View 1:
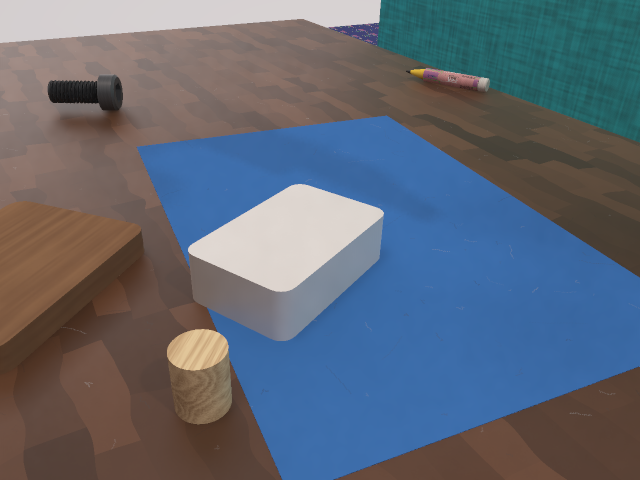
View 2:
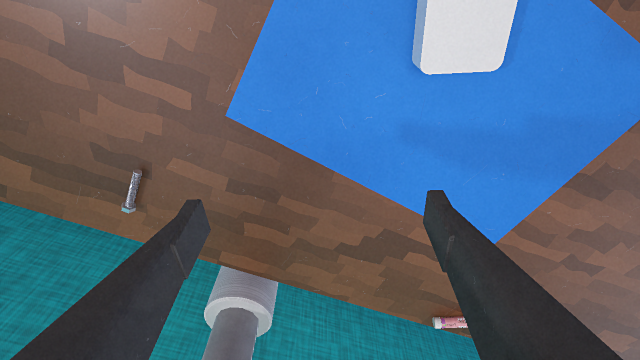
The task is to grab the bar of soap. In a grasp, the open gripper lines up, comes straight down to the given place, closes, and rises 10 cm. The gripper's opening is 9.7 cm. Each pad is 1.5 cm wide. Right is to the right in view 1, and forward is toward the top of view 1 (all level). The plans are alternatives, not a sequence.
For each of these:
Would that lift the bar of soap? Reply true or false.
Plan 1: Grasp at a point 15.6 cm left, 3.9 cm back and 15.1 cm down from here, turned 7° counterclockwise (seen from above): false
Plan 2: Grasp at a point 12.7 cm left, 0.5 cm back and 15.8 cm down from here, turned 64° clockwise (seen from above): false
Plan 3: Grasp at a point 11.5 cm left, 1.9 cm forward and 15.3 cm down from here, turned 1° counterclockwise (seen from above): true
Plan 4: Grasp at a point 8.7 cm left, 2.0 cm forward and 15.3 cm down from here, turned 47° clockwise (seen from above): false
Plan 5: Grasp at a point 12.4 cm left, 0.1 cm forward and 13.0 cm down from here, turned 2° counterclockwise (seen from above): false
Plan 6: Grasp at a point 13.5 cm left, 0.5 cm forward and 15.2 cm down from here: true
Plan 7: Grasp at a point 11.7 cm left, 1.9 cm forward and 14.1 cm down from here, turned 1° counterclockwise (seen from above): true
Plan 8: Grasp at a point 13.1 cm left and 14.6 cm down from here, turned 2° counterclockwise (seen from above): true
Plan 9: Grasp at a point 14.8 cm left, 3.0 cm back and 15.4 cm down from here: true
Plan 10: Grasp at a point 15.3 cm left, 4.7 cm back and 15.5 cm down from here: false
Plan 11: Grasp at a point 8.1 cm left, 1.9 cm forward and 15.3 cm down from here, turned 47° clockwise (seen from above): false
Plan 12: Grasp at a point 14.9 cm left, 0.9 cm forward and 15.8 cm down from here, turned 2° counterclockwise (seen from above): false
